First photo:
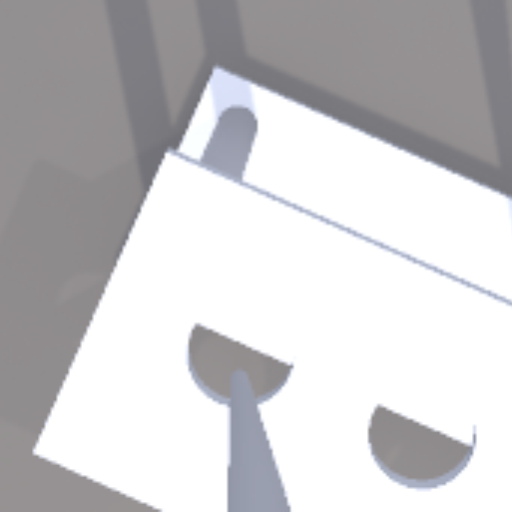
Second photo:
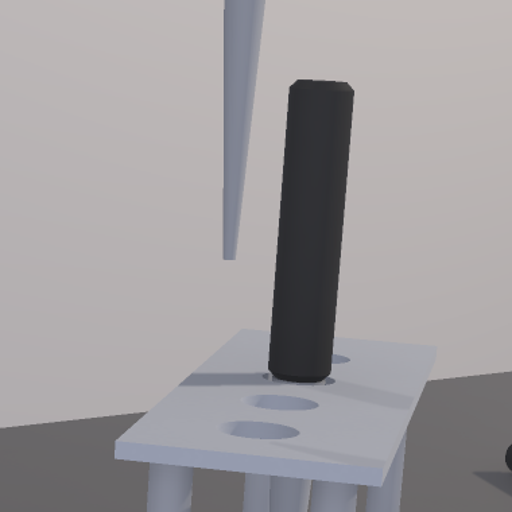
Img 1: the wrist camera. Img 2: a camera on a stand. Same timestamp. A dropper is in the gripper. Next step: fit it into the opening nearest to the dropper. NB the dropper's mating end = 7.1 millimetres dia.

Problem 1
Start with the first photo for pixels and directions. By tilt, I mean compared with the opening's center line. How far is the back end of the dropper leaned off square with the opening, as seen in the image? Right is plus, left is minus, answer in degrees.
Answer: 7.1°

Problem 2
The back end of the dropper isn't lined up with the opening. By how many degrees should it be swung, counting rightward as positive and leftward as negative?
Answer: -7.1°

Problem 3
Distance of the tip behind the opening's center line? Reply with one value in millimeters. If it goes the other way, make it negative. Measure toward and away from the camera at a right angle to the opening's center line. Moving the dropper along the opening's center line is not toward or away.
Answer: -4.6

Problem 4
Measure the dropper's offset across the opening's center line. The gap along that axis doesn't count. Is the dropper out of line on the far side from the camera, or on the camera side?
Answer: On the camera side, 4.6 mm.
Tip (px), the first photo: [239, 379]
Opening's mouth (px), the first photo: [240, 353]
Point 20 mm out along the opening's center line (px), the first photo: [222, 439]
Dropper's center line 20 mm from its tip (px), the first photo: [255, 490]
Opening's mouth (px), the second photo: [257, 430]
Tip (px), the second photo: [229, 259]
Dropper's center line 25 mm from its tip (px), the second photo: [242, 36]
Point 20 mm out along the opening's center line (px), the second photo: [270, 258]
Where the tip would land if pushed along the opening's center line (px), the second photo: [217, 427]
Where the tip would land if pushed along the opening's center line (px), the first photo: [254, 304]
